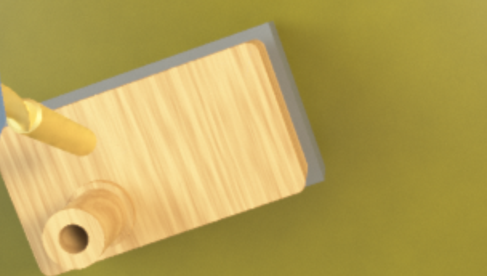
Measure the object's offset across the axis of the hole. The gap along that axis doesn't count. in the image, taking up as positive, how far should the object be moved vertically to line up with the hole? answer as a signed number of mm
-28.6 mm

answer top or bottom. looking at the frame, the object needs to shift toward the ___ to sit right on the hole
bottom

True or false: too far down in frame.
False

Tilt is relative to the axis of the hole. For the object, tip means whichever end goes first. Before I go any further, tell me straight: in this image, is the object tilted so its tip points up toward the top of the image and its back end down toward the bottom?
No

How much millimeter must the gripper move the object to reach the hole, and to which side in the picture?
4.7 mm to the left

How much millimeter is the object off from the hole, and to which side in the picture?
4.7 mm to the right
